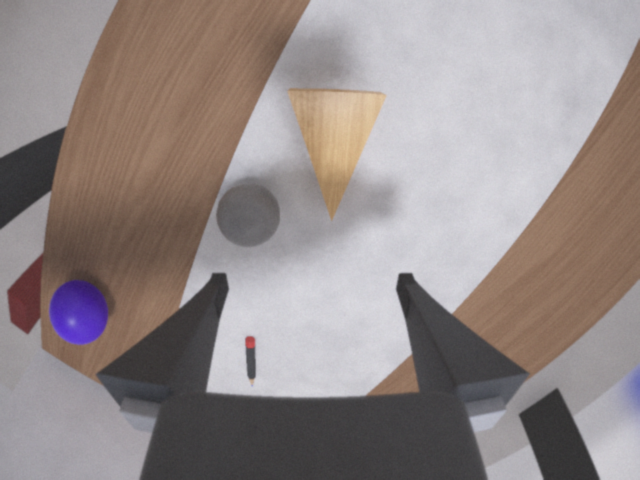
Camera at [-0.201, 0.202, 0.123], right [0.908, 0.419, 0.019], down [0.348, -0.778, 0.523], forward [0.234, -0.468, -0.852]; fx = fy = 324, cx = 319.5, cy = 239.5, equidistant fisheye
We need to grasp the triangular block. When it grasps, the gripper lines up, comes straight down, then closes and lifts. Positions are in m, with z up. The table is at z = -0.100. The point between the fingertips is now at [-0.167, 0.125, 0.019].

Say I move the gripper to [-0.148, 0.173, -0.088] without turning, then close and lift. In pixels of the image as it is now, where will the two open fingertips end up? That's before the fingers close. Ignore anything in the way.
[315, 134] and [419, 138]

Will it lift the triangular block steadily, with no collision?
No.

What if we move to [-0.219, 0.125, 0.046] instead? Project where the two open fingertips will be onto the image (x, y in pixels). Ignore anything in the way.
[88, 276] and [275, 283]

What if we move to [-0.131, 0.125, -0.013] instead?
[307, 265] and [437, 263]

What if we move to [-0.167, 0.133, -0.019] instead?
[248, 222] and [388, 223]

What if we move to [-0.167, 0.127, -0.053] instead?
[255, 204] and [372, 204]

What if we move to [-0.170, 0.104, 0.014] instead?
[214, 303] and [365, 305]

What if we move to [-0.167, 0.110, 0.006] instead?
[225, 286] and [374, 287]

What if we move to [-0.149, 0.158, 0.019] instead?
[298, 234] and [473, 235]
